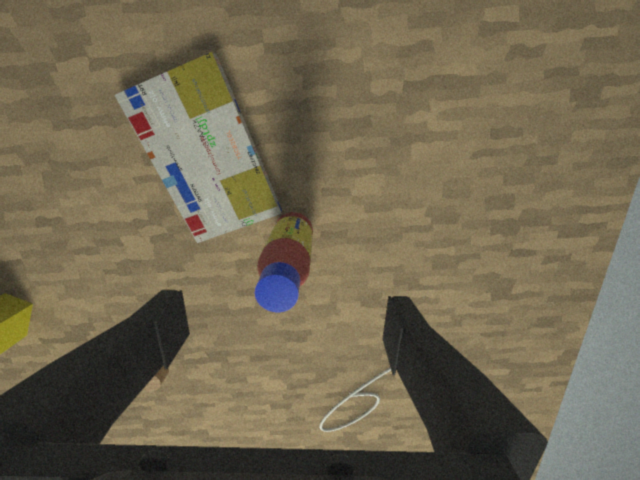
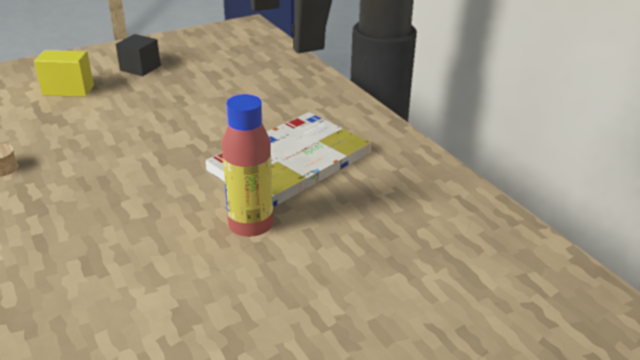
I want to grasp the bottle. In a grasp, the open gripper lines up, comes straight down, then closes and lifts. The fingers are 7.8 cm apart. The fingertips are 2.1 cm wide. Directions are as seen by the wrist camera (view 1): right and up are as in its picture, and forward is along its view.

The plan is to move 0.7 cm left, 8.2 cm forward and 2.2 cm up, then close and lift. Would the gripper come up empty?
Yes.
